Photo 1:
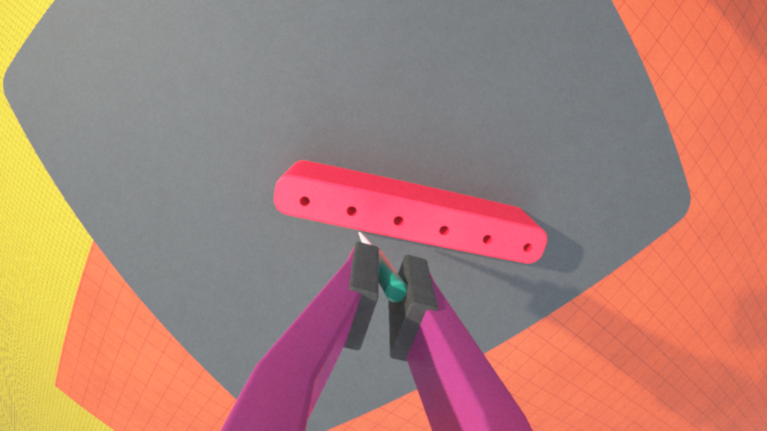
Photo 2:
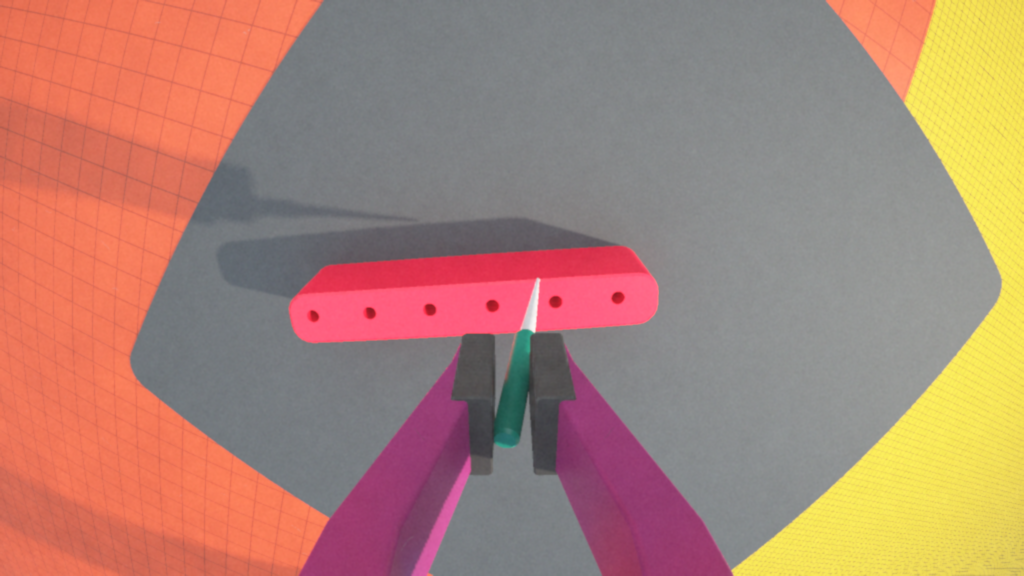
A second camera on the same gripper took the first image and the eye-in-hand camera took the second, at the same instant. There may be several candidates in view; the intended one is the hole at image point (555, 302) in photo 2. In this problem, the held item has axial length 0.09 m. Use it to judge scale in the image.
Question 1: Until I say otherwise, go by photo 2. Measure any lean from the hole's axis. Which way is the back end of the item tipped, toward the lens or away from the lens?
Away from the lens
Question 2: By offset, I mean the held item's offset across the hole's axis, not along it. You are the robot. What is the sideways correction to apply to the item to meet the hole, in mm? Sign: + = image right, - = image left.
+5.4 mm
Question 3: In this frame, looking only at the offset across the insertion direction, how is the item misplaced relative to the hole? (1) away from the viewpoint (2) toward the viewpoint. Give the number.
2
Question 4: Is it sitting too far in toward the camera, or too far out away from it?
Too far in toward the camera
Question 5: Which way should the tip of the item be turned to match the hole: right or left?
Left
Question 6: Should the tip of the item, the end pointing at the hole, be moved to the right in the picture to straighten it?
No
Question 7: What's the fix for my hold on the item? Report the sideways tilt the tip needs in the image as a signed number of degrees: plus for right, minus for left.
-10.2°
